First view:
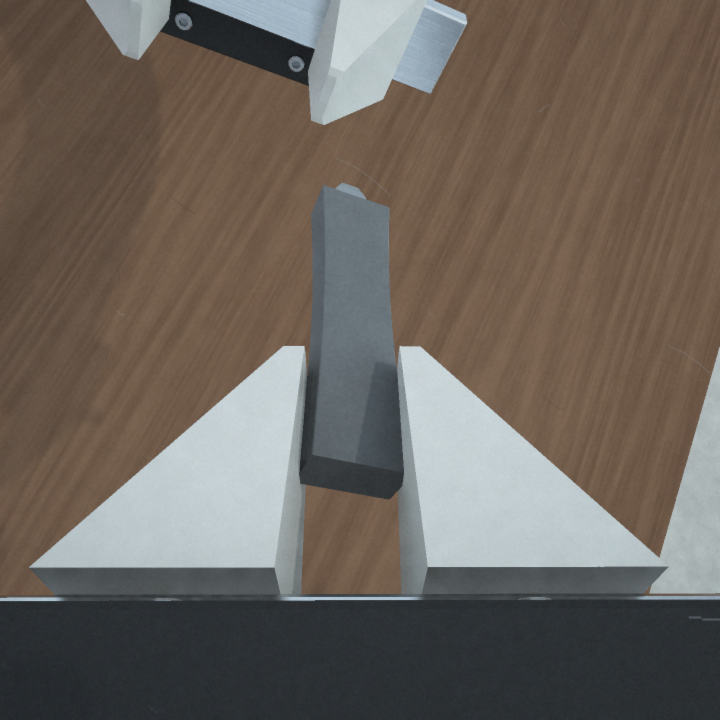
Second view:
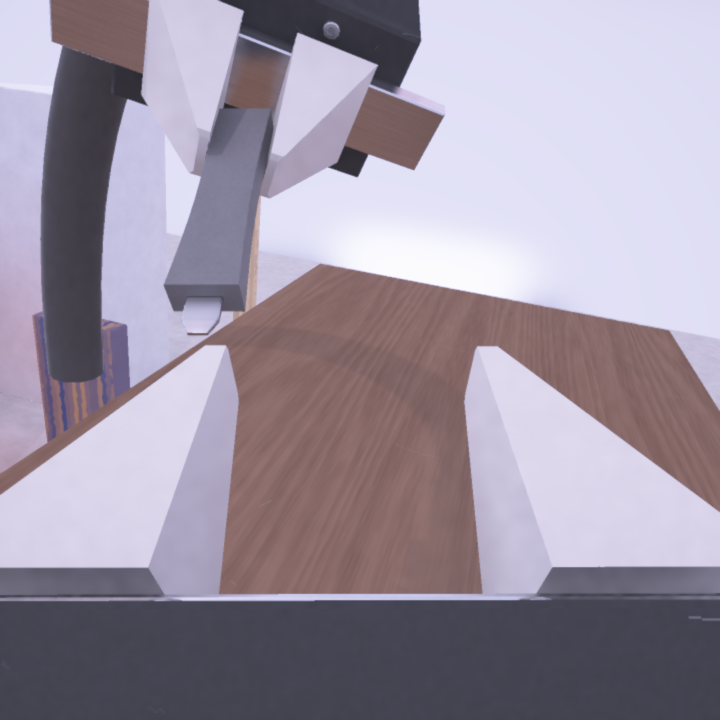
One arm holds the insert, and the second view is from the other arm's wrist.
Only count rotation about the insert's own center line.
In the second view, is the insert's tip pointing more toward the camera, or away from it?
Toward
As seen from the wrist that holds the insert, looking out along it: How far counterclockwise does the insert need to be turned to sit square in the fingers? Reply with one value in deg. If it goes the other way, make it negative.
21.5
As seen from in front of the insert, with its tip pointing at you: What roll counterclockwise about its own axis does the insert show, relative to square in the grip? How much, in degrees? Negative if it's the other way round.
21.5
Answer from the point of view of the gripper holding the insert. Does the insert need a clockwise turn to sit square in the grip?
No
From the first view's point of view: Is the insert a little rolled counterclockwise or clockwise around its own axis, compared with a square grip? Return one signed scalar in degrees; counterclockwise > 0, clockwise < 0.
-21.5
